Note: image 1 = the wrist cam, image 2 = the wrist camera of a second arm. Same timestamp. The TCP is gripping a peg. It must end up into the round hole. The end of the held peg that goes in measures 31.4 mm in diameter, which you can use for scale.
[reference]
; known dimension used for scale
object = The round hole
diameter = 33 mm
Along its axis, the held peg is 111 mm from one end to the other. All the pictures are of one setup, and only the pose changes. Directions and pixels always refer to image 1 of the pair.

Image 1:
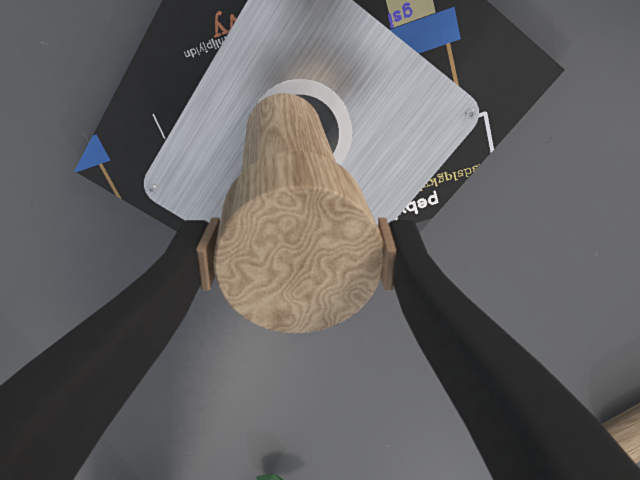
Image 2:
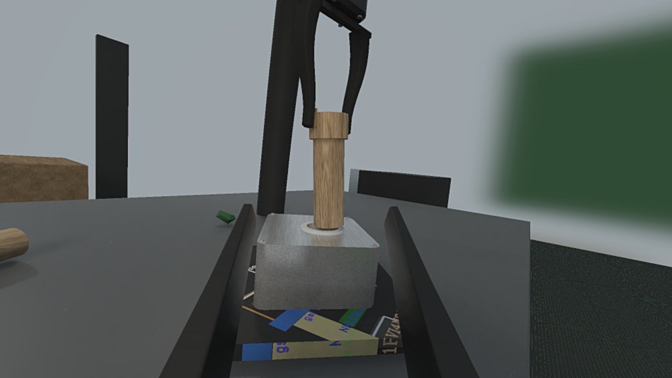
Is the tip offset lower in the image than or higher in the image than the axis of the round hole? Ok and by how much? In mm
Higher, 2 mm

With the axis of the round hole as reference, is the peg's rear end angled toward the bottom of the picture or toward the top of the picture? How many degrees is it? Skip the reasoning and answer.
Down, 1°

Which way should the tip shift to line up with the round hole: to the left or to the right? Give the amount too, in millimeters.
Right, 7 mm
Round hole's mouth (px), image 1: (300, 133)
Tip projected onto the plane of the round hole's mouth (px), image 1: (284, 129)
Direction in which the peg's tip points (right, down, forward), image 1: [-0.10, -0.47, 0.88]

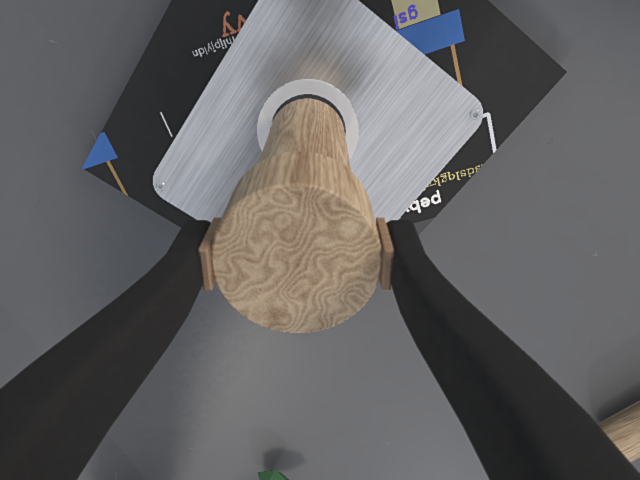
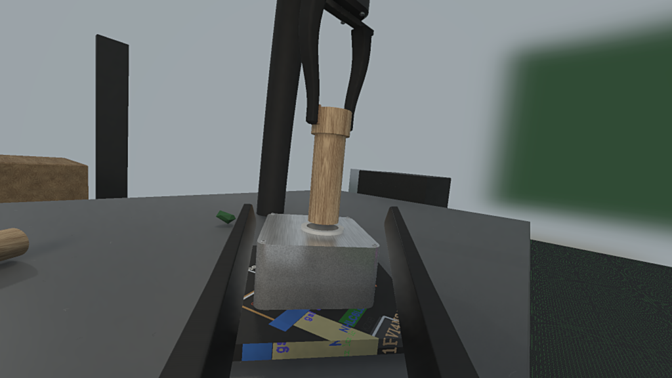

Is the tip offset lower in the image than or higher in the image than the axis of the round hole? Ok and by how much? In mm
0 mm

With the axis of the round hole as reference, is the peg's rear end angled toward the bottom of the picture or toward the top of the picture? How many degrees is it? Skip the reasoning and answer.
0°

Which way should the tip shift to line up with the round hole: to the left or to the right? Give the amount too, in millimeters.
0 mm
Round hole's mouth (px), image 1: (307, 132)
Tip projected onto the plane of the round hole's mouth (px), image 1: (307, 132)
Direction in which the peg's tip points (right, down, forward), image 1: [0.00, -0.45, 0.89]
